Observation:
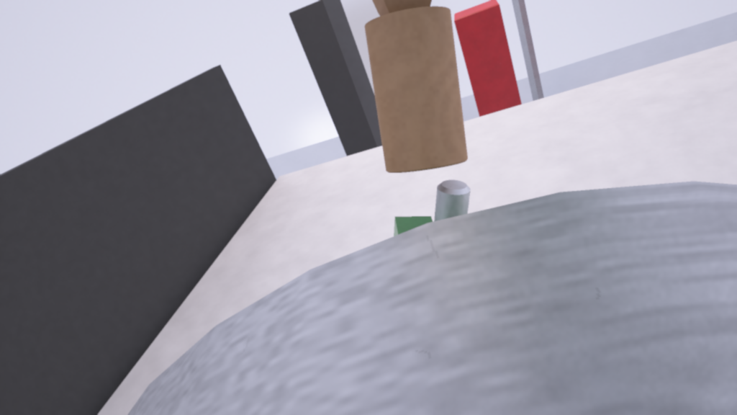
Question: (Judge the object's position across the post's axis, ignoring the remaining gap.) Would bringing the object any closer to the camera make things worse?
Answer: No
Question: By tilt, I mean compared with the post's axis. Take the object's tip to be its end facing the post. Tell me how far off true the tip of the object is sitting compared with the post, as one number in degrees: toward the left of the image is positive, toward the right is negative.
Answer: -12°
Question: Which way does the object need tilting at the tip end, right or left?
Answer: Left
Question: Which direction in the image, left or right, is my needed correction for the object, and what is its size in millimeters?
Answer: Right, 4.9 mm
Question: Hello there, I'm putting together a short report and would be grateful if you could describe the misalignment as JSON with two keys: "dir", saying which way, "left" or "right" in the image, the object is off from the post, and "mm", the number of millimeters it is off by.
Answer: {"dir": "left", "mm": 4.9}
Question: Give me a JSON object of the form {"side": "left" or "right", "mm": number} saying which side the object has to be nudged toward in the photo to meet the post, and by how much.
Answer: {"side": "right", "mm": 4.9}
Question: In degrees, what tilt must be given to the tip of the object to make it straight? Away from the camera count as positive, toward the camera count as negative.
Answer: +14°
